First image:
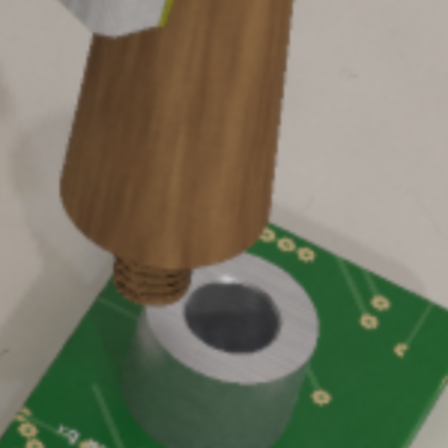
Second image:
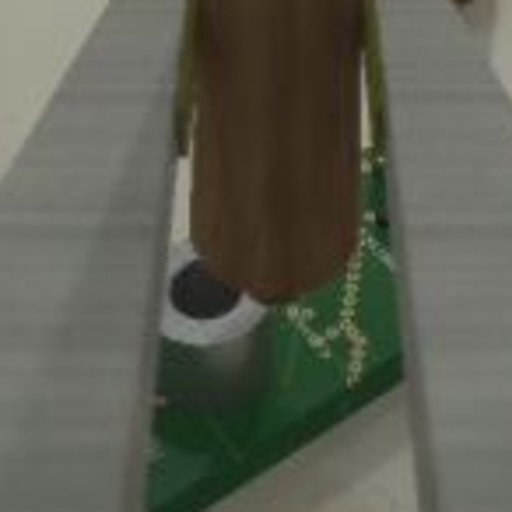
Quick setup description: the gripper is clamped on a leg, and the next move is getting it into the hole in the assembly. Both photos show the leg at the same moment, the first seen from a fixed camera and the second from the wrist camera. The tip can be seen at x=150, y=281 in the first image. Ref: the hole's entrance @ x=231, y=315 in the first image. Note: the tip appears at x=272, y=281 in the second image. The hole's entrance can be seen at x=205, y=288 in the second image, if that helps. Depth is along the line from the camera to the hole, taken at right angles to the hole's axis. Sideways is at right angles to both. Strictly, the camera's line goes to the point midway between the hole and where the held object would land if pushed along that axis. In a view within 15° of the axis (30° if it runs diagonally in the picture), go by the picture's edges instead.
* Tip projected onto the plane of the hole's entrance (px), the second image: x=272, y=308
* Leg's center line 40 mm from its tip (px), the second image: x=279, y=56
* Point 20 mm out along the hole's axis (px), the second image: x=201, y=175

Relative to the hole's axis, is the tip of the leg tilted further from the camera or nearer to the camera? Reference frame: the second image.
Further
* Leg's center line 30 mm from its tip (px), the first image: x=187, y=60
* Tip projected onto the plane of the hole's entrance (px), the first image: x=140, y=313
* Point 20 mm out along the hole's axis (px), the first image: x=274, y=186

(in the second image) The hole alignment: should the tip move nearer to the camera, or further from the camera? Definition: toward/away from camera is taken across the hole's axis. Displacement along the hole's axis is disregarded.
Further

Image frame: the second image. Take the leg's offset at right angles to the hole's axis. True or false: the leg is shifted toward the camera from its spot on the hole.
True
